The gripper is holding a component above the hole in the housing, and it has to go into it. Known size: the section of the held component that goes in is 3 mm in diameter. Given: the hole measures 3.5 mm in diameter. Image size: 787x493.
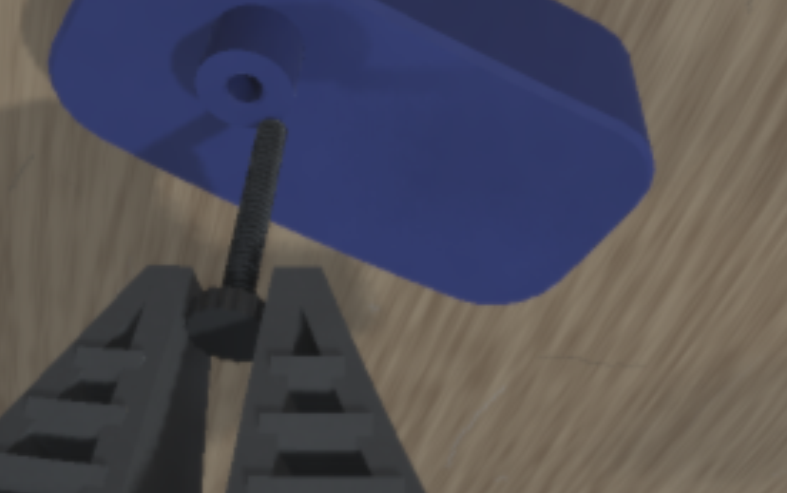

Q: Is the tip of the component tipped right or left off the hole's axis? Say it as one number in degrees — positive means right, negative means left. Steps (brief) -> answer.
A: Tip at (272, 128)
20 mm back along its center line: (240, 282)
If it were straight, that would be at (239, 282)
The difference has a component of 0.3 px right
At about 12.24 px/mm, that's 0.3 / 12.24 = 0.0 mm
Its rear end leans asin(0.0 / 20) = 0° that way
Final answer: 0
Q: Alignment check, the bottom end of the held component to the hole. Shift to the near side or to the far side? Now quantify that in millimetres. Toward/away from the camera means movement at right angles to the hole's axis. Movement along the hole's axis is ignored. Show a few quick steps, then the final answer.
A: Tip at (272, 128), hole at (244, 90)
Gap along the axis ≈ 0.2 mm
Pushed straight in, it lands at (273, 127)
Its miss has a component of 28.2 px to the far side
Scale that way ≈ 7.7 px/mm
Offset = 28.2 / 7.7 = 3.7 mm
Final answer: 3.7 mm to the near side
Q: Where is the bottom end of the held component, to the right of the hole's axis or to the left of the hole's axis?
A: right
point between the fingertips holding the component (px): (242, 291)
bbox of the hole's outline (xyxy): [226, 75, 262, 104]
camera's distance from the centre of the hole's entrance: 10.0 cm
